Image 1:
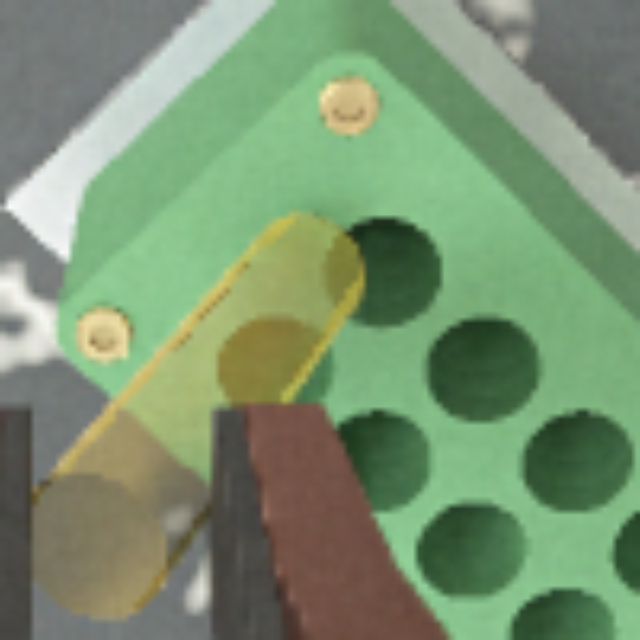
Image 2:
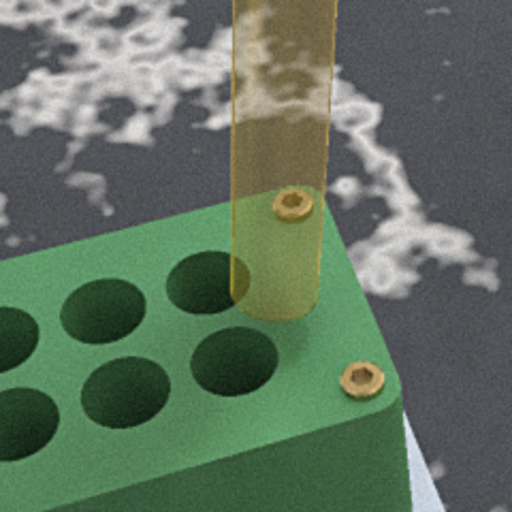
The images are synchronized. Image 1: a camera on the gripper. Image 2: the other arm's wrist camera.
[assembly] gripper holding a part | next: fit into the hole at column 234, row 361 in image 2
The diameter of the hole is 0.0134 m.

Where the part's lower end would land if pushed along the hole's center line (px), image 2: (280, 328)
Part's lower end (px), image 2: (274, 299)
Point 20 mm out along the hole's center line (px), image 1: (394, 346)
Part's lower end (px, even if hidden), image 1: (309, 268)
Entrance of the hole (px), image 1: (383, 273)
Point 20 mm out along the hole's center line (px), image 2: (208, 271)
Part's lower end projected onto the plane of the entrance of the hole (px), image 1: (307, 245)
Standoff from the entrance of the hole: 6.8 mm
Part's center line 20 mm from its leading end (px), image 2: (278, 181)

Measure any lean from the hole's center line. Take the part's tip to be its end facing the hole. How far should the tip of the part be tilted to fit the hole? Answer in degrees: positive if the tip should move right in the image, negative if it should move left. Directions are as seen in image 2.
+12°

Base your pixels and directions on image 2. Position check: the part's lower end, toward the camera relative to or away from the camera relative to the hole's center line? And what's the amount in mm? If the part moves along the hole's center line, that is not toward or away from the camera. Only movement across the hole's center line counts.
4.2 mm away

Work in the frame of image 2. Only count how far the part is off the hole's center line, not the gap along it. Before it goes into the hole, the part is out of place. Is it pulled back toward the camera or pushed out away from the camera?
Pushed out

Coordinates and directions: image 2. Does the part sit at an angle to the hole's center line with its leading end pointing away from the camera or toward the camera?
Toward

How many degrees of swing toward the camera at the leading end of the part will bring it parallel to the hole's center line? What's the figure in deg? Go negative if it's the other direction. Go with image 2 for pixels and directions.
-11
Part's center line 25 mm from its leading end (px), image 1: (245, 350)

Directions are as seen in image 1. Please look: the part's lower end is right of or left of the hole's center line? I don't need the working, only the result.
Left
